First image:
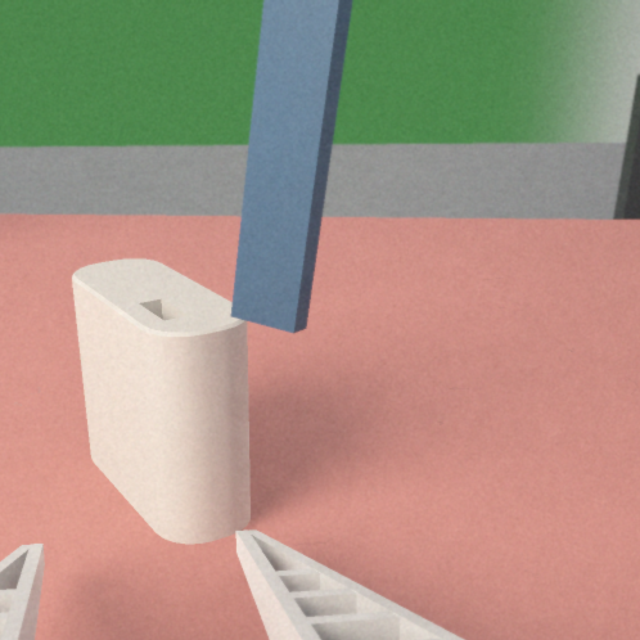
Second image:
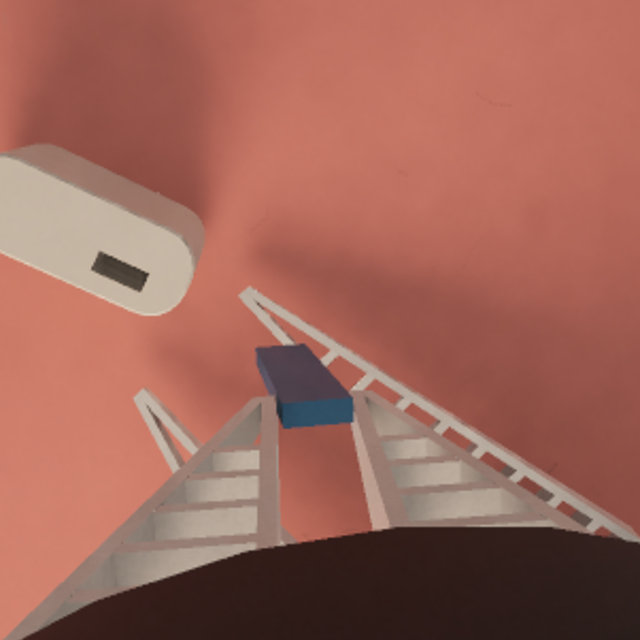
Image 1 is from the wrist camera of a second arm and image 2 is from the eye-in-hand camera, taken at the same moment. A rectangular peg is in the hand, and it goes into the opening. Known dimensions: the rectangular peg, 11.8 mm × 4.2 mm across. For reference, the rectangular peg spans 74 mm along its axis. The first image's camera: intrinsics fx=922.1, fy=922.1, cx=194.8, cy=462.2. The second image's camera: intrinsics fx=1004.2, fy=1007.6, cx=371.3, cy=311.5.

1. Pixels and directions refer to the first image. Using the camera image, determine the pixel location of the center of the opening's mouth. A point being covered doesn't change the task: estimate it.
(162, 309)
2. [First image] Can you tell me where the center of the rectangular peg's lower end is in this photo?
(268, 322)
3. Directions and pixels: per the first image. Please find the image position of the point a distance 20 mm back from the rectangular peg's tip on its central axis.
(283, 195)
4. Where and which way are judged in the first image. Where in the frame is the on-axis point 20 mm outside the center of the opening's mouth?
(156, 209)
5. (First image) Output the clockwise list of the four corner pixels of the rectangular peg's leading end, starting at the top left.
(230, 316), (244, 312), (306, 328), (293, 333)
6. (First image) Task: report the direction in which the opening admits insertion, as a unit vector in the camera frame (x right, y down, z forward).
[0.04, 0.88, 0.47]
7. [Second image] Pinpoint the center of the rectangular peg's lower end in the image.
(280, 354)
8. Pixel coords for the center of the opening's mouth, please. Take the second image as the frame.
(120, 271)
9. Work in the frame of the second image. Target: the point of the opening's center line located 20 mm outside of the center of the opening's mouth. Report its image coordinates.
(107, 288)
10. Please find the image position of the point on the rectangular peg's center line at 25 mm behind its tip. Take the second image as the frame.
(290, 369)
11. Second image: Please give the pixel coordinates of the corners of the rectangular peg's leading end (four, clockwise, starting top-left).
(255, 347), (305, 343), (306, 361), (256, 365)
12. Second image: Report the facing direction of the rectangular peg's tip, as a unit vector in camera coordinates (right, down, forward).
[-0.17, -0.09, 0.98]
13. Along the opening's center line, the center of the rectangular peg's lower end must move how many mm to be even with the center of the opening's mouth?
9.6 mm
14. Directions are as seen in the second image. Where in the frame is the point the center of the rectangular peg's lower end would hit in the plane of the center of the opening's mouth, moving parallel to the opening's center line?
(280, 344)
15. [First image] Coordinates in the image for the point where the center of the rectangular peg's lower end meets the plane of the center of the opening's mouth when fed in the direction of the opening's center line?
(268, 377)
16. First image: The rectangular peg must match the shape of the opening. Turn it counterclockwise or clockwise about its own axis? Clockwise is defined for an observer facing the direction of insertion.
Clockwise
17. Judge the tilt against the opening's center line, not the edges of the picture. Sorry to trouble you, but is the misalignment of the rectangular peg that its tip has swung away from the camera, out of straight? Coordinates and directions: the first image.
No
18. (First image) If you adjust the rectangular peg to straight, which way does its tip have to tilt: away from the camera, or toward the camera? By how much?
Away from the camera, 3 degrees
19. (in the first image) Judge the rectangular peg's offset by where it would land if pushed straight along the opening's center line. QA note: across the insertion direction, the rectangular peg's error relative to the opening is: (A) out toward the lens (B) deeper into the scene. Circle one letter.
A
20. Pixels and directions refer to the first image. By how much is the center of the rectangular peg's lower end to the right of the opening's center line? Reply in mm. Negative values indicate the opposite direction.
18.8
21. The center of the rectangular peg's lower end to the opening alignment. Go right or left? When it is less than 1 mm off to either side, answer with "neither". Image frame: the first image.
Left
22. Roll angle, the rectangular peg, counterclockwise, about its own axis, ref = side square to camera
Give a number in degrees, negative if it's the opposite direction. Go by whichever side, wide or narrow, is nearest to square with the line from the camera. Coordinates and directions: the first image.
-29
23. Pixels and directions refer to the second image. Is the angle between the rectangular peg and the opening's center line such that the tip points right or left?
Left
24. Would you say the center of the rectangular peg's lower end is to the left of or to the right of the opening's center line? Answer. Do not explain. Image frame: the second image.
Right
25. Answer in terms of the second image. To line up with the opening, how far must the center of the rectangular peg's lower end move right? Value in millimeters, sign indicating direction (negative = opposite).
-37.6
